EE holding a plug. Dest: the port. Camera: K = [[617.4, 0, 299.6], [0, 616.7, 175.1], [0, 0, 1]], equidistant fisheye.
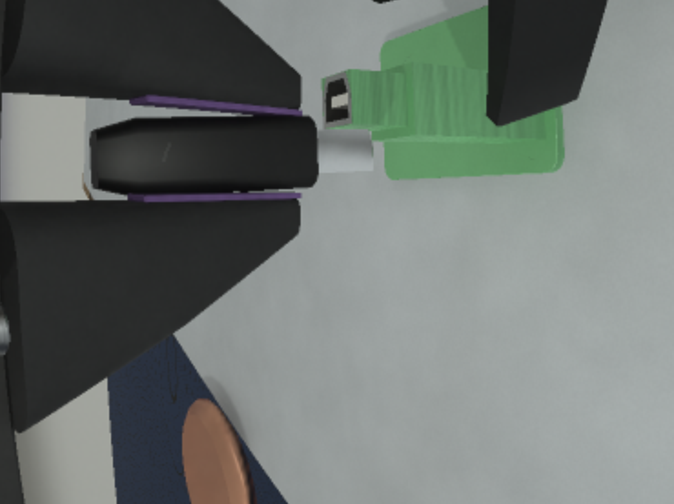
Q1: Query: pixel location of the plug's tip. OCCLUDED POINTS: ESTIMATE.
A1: x=361, y=150
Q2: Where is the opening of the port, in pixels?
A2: x=336, y=100
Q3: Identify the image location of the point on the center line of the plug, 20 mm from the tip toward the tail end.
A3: x=258, y=153
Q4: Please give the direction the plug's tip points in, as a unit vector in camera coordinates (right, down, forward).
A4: [0.90, -0.05, 0.44]
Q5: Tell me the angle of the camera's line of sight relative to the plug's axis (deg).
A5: 58
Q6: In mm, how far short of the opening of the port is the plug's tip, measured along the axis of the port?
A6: 0.3 mm
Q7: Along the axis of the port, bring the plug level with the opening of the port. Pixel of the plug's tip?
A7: x=363, y=150
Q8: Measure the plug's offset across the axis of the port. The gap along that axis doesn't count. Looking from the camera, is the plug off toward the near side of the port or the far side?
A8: Near side
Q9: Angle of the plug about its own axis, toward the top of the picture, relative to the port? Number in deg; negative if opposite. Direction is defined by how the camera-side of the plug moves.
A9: -2
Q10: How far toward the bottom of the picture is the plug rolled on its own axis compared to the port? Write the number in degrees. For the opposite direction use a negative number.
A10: 2
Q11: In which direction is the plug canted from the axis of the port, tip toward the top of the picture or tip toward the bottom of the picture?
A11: Up
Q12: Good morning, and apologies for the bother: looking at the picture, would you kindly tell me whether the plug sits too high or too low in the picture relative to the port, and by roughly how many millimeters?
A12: Too low, by 9.2 mm
